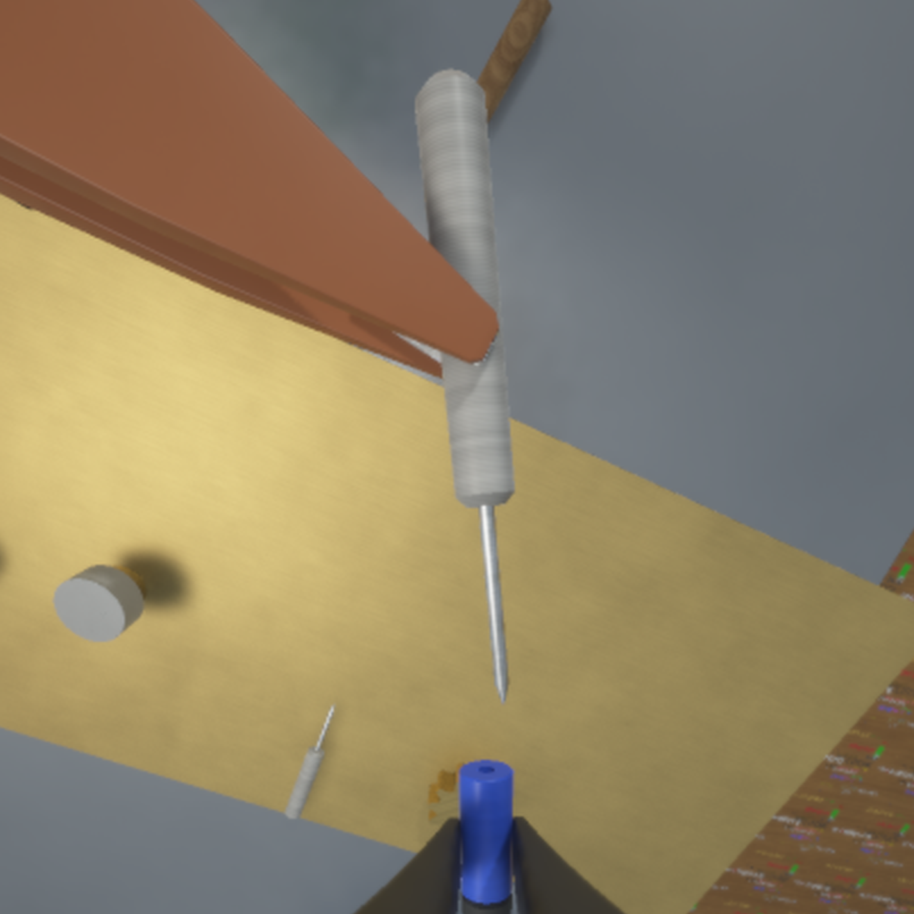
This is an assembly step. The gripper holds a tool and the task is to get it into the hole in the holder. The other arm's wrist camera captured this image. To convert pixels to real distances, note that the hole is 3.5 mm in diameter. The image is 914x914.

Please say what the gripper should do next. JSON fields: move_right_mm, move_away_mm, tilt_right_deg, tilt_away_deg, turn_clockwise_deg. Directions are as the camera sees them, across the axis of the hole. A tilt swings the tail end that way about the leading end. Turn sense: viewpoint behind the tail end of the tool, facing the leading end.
{"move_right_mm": -3.7, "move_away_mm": -4.4, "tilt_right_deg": 5, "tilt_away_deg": -1, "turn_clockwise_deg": 0}
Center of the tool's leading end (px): (503, 704)
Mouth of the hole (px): (486, 769)
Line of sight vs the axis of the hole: 67°
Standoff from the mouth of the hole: 13.1 mm
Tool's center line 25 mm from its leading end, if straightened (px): (504, 583)
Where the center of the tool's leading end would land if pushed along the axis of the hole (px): (503, 761)
